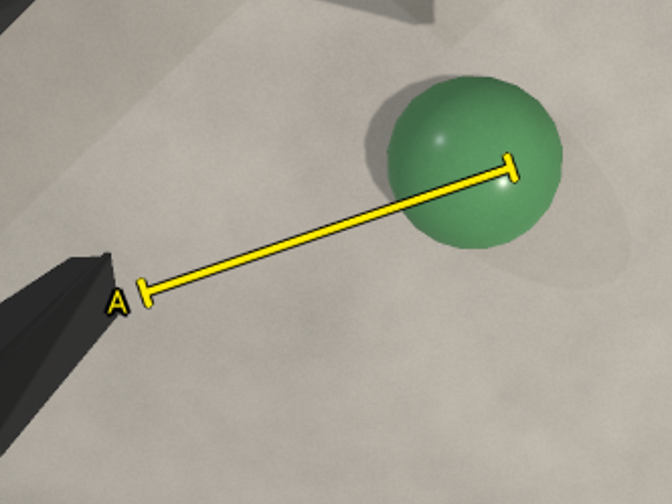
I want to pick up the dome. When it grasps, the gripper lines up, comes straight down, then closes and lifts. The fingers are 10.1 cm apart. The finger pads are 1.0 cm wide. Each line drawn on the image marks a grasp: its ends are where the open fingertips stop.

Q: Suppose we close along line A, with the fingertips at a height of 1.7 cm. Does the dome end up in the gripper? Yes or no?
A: No
